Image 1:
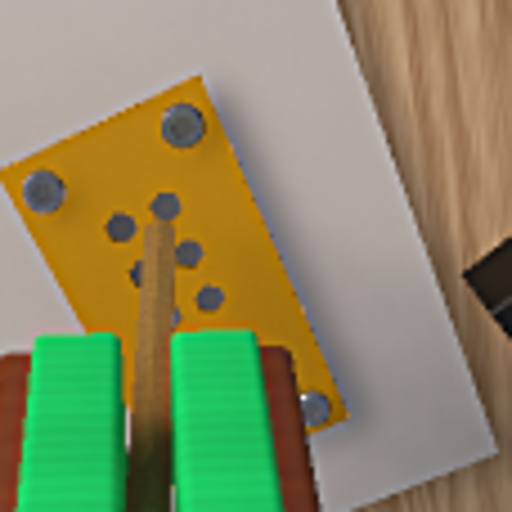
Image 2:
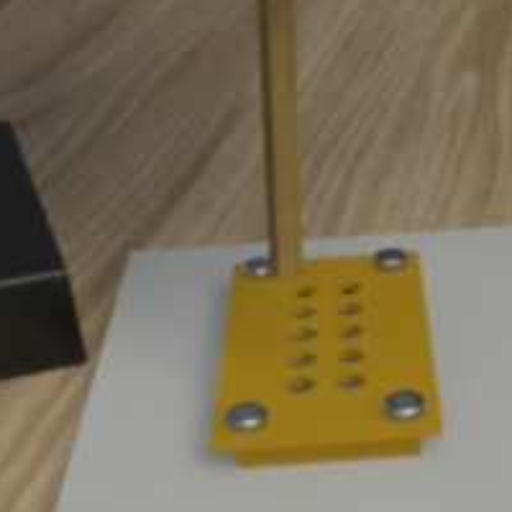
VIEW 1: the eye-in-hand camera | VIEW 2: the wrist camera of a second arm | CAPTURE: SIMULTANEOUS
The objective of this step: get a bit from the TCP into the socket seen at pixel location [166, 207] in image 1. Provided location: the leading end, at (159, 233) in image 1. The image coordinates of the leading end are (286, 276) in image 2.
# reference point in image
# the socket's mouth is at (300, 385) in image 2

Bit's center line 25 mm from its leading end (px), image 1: (156, 317)
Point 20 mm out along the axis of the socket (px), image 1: (168, 250)
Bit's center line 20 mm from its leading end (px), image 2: (281, 142)
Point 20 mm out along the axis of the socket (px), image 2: (286, 269)
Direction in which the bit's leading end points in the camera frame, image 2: [-0.02, 0.86, 0.51]
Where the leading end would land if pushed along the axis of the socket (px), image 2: (300, 393)
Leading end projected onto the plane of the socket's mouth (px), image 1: (158, 192)
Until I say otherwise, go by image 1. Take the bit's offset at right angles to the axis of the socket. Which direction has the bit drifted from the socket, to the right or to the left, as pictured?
It has drifted to the left.
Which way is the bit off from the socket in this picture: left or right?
left
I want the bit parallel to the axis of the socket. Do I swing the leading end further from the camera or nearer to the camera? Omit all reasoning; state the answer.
Further
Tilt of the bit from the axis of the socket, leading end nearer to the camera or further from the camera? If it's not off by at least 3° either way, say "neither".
Nearer
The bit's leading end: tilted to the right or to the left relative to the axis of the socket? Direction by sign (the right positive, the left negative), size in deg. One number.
2.0
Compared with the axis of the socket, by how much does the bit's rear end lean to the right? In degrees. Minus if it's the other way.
-2.0
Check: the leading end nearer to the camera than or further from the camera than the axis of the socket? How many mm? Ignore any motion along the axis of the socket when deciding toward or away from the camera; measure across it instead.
Nearer, 2.6 mm
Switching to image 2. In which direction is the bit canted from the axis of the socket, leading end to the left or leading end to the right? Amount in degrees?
Left, 4.3°
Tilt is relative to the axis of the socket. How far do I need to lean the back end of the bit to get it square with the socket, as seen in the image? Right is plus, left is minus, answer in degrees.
-4.3°
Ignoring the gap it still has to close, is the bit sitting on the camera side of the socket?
Yes
